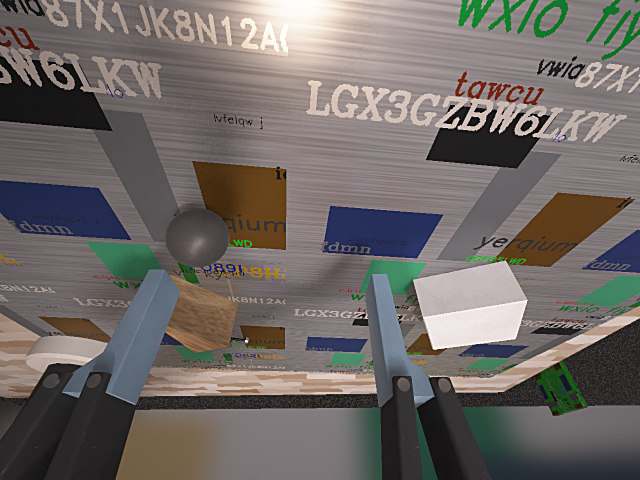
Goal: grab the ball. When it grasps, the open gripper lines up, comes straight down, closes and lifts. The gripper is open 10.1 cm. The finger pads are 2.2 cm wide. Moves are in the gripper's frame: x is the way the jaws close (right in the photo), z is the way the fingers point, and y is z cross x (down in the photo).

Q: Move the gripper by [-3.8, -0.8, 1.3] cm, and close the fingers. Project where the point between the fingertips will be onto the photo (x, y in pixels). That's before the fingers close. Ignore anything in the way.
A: [199, 253]

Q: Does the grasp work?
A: Yes

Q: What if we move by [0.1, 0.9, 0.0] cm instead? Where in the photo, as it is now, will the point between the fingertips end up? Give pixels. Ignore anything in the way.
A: [274, 292]

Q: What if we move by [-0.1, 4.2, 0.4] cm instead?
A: [276, 313]

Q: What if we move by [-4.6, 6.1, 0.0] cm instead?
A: [213, 330]

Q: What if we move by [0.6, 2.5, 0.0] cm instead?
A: [285, 306]

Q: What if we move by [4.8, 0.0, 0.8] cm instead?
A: [361, 273]

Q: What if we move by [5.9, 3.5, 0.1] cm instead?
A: [372, 313]

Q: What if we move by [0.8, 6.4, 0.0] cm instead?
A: [292, 333]

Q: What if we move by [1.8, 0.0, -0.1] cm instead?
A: [306, 286]
